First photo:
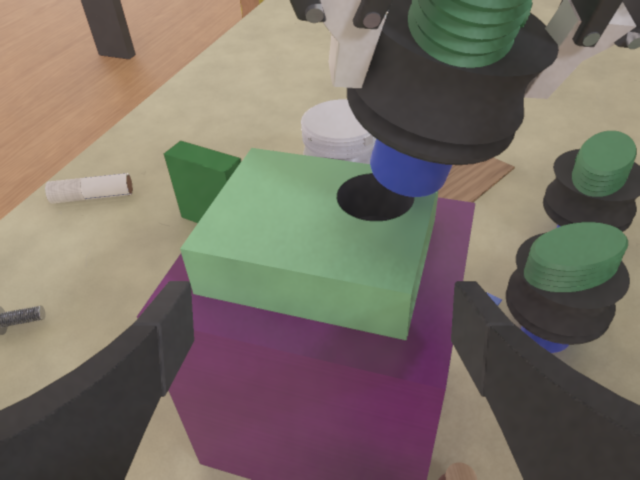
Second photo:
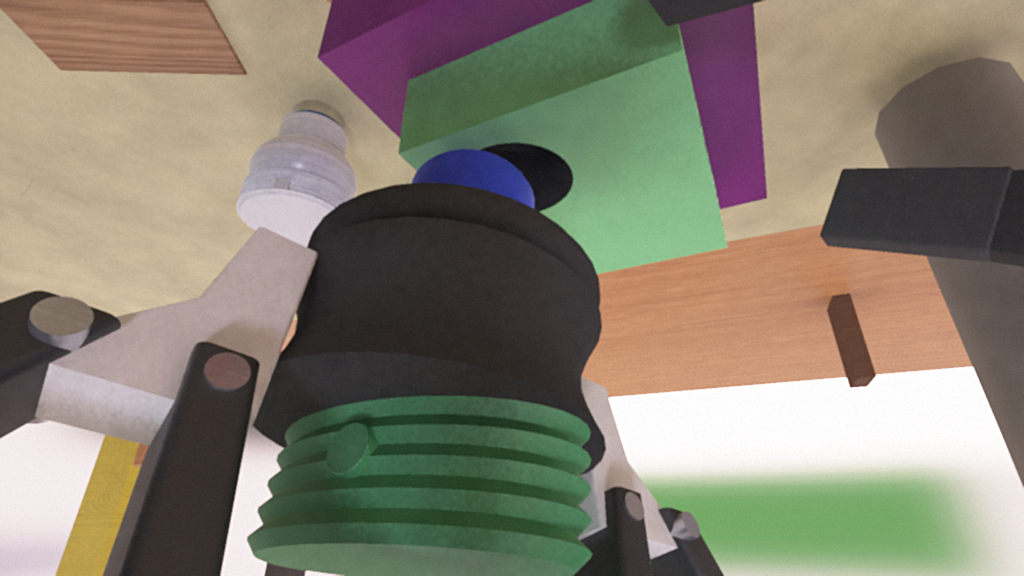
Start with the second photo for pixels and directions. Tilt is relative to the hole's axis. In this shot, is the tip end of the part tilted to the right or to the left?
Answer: It's tilted to the right.
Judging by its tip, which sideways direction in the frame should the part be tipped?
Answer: Left
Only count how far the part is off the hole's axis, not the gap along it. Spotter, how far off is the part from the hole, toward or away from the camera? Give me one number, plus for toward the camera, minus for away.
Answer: +6 mm
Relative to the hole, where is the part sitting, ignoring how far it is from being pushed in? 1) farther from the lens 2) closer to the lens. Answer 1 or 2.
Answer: 2
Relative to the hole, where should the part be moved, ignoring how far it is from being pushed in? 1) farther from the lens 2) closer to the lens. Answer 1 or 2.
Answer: 1
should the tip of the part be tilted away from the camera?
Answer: no
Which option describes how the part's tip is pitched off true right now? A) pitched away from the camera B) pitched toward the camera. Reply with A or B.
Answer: A
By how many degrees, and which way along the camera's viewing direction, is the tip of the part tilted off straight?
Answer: 12° away from the camera
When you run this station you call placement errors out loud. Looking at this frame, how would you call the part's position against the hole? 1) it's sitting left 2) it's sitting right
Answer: 1
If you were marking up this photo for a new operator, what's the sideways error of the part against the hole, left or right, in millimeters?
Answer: Left, 10 mm
